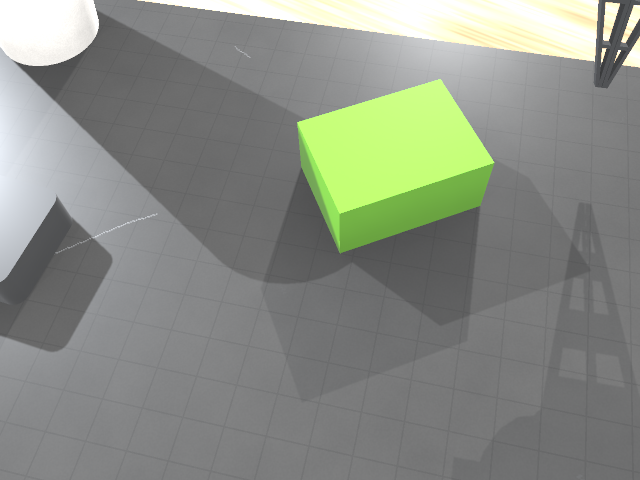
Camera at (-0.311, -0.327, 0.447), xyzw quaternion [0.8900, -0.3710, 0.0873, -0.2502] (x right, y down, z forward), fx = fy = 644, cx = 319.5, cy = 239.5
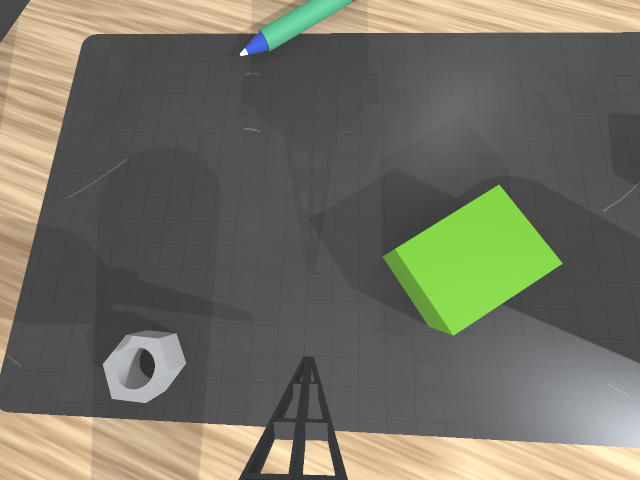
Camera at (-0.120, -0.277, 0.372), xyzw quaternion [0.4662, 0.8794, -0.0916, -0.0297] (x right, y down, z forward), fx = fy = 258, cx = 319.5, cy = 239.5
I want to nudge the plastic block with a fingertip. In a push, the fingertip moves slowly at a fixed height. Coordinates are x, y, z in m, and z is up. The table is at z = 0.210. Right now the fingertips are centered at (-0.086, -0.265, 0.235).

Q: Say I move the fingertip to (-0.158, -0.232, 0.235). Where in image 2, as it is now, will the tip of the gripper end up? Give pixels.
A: (441, 276)

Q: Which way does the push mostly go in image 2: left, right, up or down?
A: right

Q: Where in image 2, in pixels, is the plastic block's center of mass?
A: (462, 259)

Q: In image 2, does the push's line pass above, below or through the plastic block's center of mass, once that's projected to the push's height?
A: Through it

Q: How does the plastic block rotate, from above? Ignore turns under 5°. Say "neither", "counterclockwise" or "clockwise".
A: neither

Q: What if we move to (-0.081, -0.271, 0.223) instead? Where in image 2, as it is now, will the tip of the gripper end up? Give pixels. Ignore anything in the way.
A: (296, 356)

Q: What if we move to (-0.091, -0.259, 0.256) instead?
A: (324, 373)

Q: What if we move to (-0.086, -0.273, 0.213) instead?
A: (300, 342)

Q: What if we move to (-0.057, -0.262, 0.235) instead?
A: (280, 416)

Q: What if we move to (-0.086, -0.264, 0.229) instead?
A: (311, 358)

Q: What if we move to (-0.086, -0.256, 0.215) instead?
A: (325, 361)

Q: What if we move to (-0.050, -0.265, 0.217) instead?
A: (274, 408)
